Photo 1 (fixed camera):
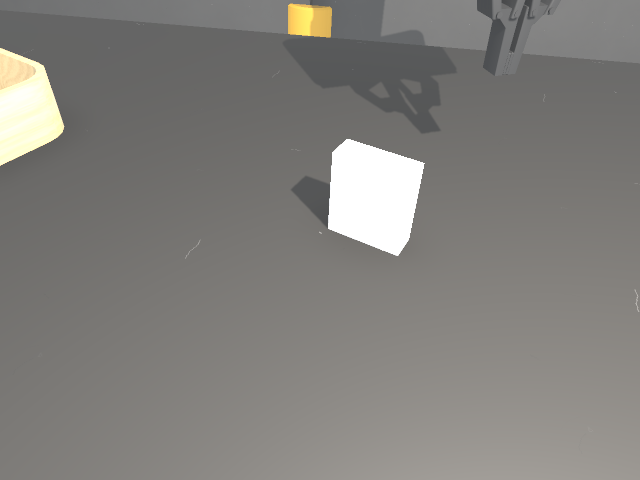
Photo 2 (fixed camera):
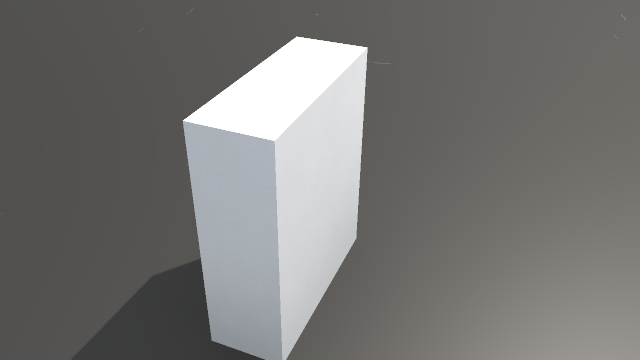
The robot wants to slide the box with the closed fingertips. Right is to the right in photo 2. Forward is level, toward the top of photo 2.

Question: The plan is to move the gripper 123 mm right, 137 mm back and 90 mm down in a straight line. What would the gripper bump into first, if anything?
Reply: The box
